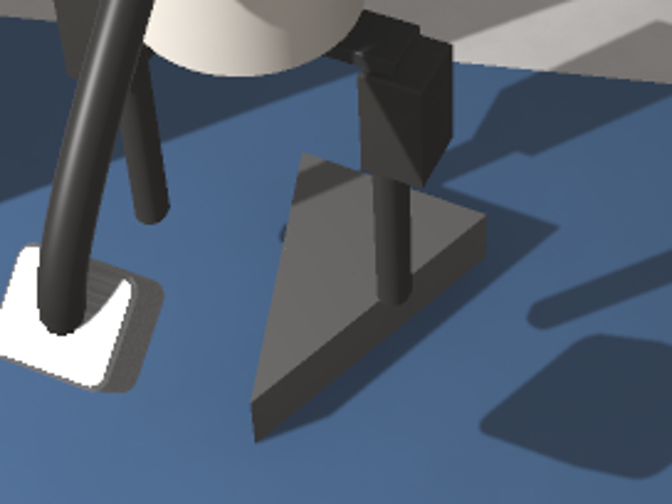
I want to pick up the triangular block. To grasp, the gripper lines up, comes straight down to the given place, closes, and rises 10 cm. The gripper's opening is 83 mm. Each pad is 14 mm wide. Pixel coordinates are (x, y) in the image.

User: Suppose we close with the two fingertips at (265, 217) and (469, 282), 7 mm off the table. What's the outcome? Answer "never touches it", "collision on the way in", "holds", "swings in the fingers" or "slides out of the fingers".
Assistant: holds
